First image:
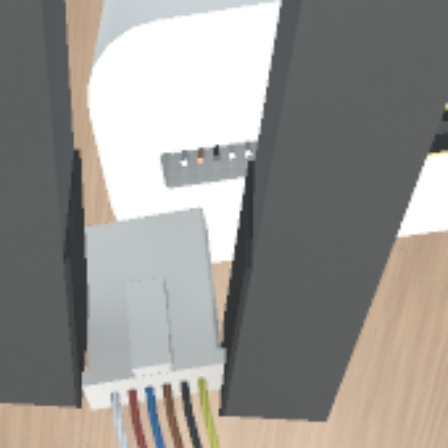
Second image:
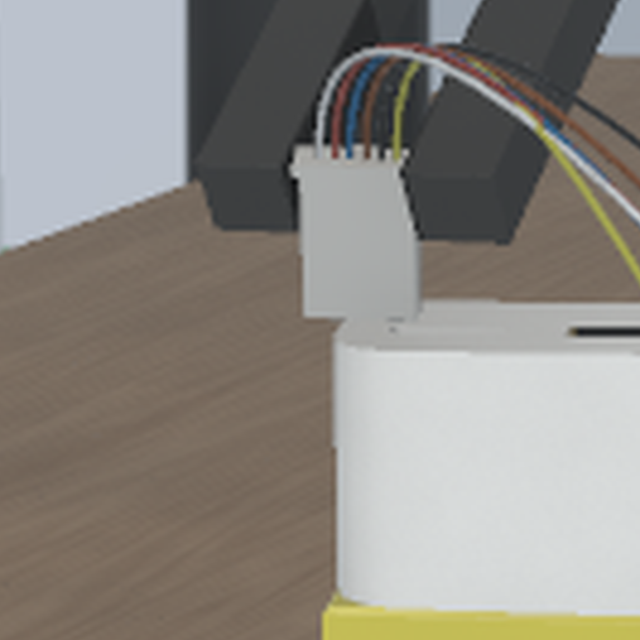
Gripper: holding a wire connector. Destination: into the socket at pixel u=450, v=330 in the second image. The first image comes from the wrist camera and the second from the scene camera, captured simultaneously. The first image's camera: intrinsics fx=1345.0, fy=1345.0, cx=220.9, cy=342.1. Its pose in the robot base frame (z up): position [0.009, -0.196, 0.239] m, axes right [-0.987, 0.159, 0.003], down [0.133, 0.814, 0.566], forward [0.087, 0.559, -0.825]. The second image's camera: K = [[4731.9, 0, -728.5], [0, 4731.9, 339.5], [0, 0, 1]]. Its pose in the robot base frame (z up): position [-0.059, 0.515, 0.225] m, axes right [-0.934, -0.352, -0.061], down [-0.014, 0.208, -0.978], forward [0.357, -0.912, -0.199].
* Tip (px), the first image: (145, 227)
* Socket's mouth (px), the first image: (224, 162)
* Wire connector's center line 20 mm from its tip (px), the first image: (155, 358)
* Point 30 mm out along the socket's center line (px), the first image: (225, 293)
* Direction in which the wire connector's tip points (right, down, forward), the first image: [-0.09, -0.81, 0.59]
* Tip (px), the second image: (362, 312)
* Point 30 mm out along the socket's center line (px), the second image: (447, 109)
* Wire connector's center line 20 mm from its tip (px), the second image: (358, 183)
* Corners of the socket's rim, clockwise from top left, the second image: (394, 325), (511, 327), (507, 334), (389, 333)
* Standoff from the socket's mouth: 3.4 mm
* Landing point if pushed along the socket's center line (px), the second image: (363, 337)
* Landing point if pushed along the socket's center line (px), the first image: (146, 213)

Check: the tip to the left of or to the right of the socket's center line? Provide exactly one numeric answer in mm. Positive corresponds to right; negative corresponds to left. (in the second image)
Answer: -11.4

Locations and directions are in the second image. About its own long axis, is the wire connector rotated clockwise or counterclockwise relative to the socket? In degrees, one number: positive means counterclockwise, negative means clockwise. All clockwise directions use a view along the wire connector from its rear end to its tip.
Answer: 0

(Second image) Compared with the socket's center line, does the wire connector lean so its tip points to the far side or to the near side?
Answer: Far side

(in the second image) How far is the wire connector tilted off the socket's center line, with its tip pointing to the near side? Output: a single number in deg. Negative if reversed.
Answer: -20

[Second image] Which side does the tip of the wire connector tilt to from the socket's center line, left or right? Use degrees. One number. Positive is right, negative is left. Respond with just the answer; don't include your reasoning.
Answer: 1

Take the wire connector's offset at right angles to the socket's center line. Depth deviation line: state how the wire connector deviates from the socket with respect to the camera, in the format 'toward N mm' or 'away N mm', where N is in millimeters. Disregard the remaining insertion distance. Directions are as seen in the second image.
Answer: toward 4.0 mm

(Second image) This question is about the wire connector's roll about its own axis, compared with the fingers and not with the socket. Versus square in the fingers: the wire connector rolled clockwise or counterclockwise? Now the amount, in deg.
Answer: Counterclockwise, 13 deg

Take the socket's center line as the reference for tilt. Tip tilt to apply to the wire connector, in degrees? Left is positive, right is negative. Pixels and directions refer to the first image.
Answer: -6°

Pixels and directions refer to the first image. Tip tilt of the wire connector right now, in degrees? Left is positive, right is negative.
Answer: +6°
